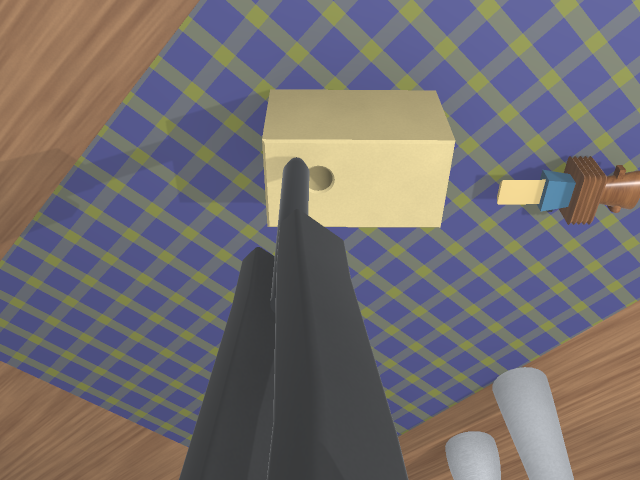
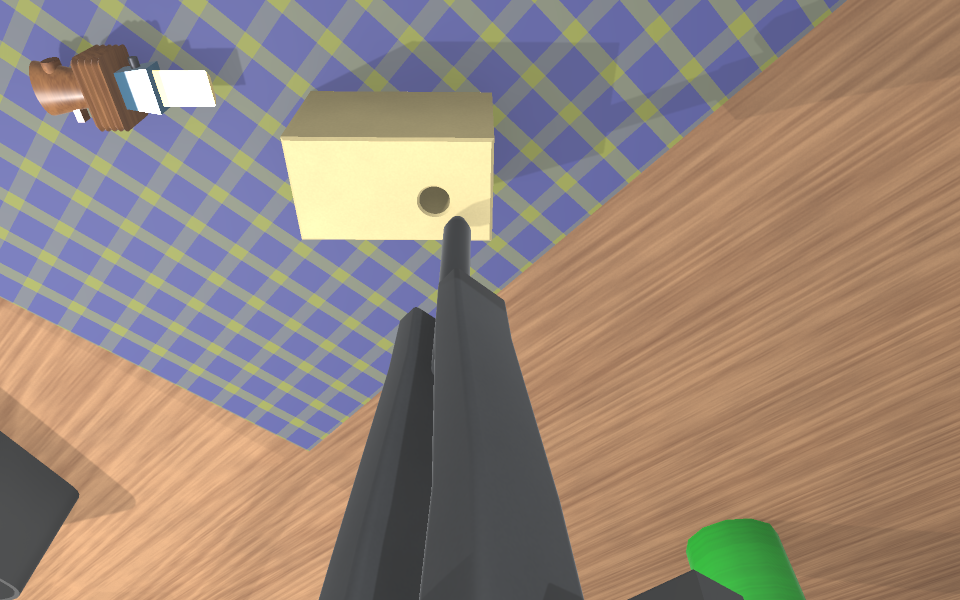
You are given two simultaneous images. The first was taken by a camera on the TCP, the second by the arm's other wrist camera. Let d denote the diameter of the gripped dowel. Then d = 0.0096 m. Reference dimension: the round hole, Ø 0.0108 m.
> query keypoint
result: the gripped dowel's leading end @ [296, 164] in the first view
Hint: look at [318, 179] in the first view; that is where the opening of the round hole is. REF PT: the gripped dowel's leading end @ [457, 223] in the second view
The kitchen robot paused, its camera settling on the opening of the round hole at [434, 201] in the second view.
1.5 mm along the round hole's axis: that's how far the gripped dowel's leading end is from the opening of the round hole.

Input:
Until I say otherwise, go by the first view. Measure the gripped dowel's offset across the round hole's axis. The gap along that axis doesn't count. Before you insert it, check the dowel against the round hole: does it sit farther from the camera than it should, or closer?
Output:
Closer
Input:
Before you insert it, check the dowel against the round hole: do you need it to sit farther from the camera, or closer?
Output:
Farther
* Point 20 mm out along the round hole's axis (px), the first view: [318, 210]
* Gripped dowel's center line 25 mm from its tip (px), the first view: [294, 202]
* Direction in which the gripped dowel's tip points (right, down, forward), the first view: [0.00, -0.62, 0.79]
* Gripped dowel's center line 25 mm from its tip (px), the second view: [455, 262]
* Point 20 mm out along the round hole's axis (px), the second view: [430, 231]
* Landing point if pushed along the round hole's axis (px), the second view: [457, 220]
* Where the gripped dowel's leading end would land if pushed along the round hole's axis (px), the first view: [296, 162]
